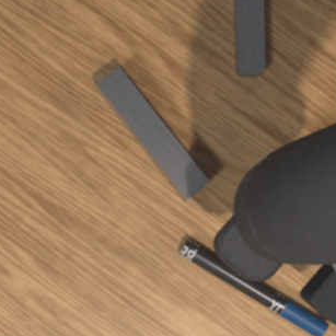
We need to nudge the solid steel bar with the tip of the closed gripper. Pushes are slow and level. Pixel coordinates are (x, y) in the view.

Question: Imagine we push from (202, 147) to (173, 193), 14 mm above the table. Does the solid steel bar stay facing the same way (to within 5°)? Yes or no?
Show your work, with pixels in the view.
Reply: In the view, it goes mostly down.
The center of mass is at (151, 135).
The push's line passes right of the center of mass.
Pushing down, right of the center of mass, turns it clockwise.
Answer: No
